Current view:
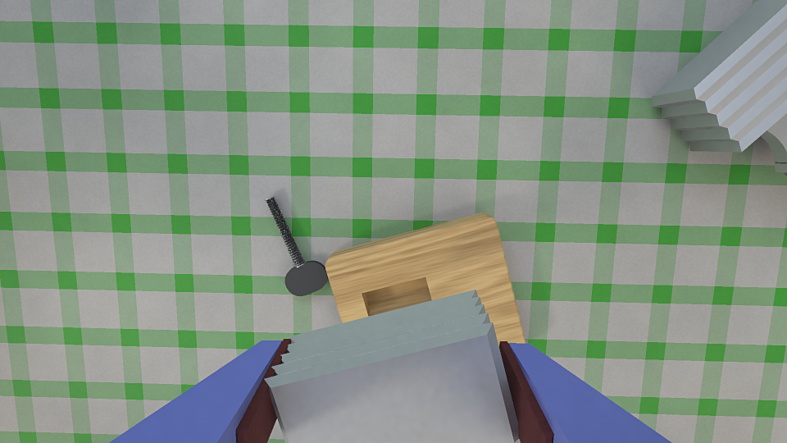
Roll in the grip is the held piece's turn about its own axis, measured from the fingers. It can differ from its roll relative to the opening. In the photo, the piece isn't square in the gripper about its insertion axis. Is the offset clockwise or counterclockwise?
Counterclockwise
